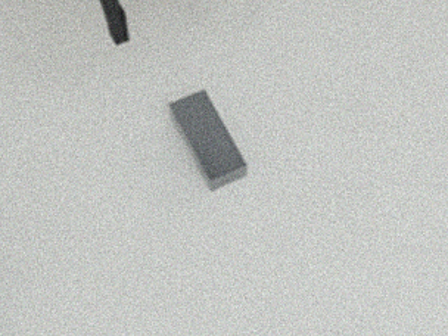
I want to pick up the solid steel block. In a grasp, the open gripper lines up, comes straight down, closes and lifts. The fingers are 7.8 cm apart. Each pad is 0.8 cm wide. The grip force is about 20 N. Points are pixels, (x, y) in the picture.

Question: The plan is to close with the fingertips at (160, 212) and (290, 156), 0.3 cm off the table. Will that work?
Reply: Yes
